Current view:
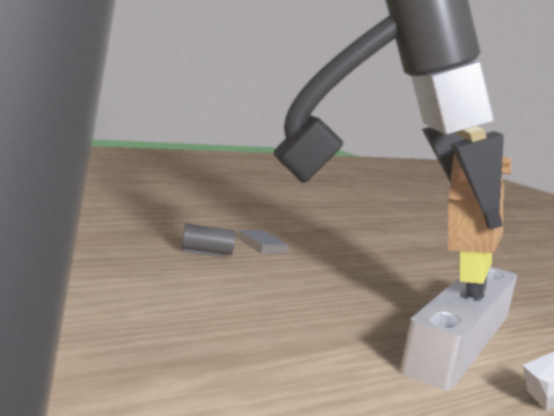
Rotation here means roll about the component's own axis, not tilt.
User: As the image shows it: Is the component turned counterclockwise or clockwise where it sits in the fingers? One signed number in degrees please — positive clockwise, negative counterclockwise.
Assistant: 25

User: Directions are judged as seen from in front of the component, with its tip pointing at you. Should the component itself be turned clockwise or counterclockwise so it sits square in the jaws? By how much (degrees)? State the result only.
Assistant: clockwise, 25 degrees

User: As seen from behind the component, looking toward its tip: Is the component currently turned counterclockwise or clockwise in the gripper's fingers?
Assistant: clockwise

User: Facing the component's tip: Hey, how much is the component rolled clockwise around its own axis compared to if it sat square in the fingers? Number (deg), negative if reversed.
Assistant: -25
